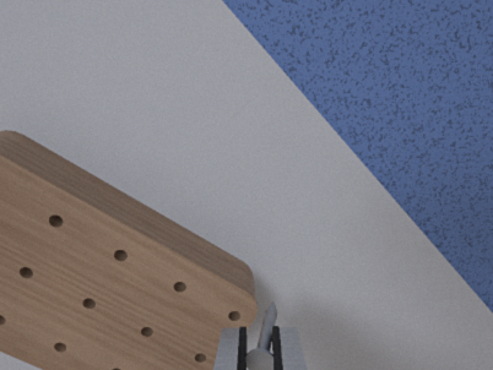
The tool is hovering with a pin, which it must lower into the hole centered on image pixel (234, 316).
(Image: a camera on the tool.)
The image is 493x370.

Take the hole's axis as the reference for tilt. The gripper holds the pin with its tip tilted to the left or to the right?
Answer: The tip is tilted to the right.

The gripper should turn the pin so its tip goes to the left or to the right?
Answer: So the tip goes to the left.

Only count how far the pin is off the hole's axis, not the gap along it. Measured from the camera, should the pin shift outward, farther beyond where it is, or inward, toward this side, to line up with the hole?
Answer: Outward

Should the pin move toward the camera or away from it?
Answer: away

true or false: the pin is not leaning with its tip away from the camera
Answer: false

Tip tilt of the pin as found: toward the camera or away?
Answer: As found, the tip is tilted 2° away from the camera.

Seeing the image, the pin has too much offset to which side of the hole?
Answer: The right

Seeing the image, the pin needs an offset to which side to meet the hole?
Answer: The left

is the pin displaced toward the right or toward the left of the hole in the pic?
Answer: toward the right
